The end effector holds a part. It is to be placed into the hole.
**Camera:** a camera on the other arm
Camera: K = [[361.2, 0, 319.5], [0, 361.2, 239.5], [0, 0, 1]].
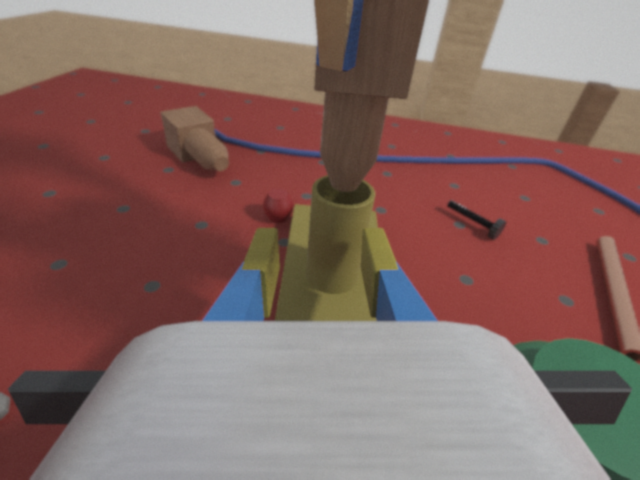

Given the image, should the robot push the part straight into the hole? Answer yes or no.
Yes. It's lined up and straight, so slide it straight in.
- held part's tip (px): (344, 184)
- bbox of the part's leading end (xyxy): [331, 177, 357, 191]
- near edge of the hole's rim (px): (341, 204)
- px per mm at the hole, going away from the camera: 1.3
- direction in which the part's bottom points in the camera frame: [-0.08, 0.77, 0.64]
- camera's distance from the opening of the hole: 15.4 cm
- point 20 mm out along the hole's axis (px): (349, 144)
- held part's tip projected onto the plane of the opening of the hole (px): (343, 189)
